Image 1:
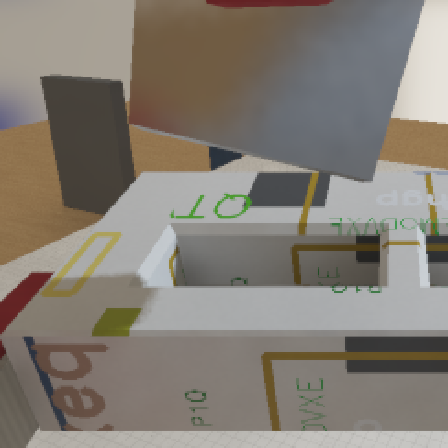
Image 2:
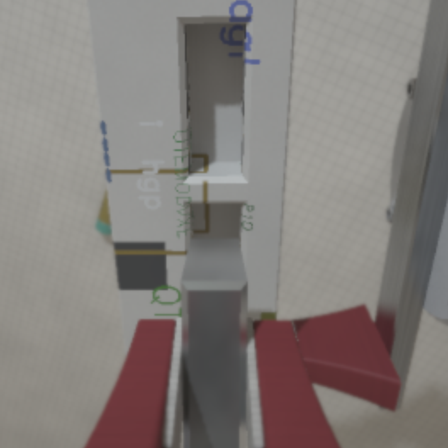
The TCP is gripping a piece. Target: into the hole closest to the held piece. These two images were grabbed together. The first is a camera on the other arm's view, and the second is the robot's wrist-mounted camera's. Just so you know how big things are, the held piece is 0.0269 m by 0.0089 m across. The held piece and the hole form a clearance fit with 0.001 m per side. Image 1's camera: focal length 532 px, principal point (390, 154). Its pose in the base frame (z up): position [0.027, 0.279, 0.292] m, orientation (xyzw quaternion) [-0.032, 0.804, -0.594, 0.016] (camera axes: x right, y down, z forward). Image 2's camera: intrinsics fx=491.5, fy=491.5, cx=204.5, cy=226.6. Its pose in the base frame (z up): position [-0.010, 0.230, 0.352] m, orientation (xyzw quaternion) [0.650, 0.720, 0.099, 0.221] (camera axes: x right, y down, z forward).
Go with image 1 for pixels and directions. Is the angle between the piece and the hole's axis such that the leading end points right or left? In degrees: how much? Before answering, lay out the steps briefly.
Leading end at (261, 143)
10 mm back along its center line: (275, 63)
If it were straight, that would be at (251, 60)
The difference has a component of 23.4 px right
At about 9.3 px/mm, that's 23.4 / 9.3 = 2.5 mm
Its back end leans asin(2.5 / 10) = 14° that way, so its leading end points left
Answer: left, 14°
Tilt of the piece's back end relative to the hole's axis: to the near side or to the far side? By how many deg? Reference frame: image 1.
near side, 5°
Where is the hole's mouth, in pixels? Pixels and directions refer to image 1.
(269, 252)
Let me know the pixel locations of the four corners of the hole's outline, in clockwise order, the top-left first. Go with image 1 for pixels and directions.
(174, 228), (380, 228), (378, 279), (141, 279)
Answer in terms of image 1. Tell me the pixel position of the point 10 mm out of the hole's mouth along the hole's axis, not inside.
(261, 185)
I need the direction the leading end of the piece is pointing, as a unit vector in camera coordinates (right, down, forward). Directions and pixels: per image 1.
[-0.26, 0.86, 0.44]
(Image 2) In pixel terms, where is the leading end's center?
(214, 305)
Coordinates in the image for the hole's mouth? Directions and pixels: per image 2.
(216, 266)
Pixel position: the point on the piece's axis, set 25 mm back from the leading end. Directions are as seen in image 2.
(214, 368)
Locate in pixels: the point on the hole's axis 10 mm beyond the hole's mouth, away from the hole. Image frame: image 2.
(215, 291)
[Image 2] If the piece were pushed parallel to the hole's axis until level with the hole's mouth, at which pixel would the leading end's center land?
(215, 263)
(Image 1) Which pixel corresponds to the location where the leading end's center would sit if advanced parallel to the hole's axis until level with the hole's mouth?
(274, 251)
